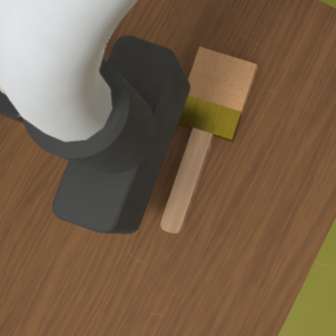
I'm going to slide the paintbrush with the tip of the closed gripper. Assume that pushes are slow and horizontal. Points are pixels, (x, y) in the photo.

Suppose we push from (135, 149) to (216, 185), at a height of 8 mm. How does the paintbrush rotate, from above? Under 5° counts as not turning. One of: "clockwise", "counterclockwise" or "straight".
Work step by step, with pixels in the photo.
In the photo, it goes mostly right.
The center of mass is at (206, 125).
The push's line passes below the center of mass.
Pushing right, below the center of mass, turns it counterclockwise.
Answer: counterclockwise
